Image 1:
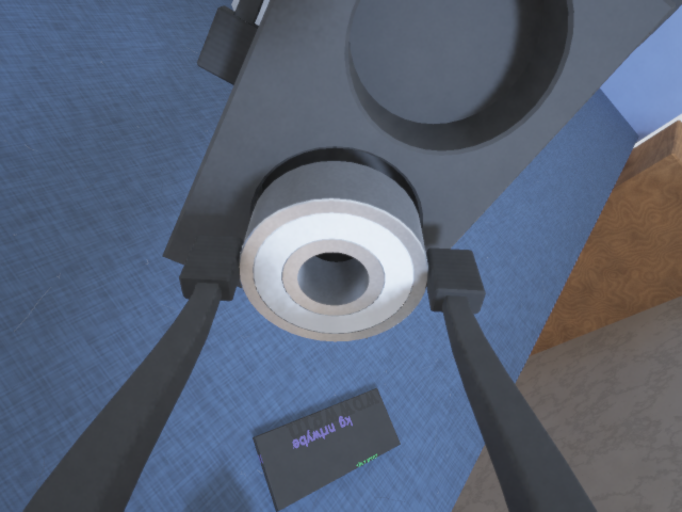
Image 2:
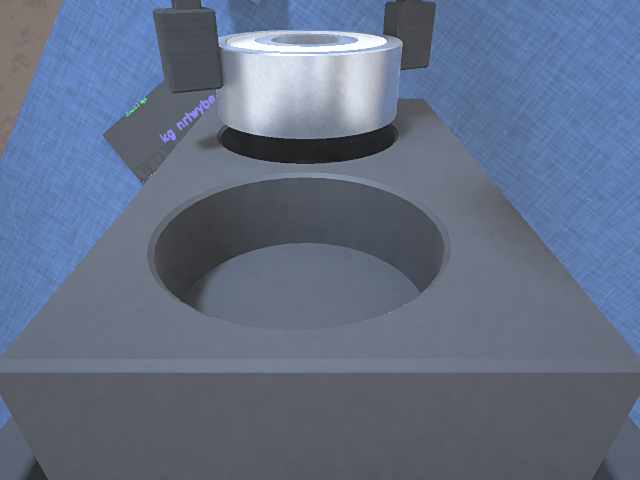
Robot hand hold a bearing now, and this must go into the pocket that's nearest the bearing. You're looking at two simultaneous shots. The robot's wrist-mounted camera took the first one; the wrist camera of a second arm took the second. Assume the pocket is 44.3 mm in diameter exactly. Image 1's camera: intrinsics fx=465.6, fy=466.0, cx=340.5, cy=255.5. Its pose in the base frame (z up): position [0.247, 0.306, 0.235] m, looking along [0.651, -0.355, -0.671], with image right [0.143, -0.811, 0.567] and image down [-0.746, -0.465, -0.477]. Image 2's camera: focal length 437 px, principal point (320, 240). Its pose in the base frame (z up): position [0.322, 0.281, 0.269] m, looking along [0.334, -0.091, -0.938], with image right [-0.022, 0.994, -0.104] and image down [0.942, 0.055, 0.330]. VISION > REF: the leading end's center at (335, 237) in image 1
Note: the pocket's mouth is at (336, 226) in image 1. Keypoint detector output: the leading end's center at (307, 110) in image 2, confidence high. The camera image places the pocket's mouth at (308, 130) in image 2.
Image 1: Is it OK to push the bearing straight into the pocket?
Yes. It's lined up and straight, so push it straight in.
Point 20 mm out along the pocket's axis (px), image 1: (333, 276)
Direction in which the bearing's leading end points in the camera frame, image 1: [0.02, -0.63, 0.77]
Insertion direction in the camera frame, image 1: [0.02, -0.63, 0.77]
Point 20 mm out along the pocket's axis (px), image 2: (306, 45)
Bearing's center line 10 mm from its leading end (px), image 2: (307, 68)
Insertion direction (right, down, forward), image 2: [0.00, 0.85, 0.52]
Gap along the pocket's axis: 5.0 mm
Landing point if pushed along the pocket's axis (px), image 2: (308, 130)
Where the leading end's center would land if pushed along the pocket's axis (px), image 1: (336, 226)
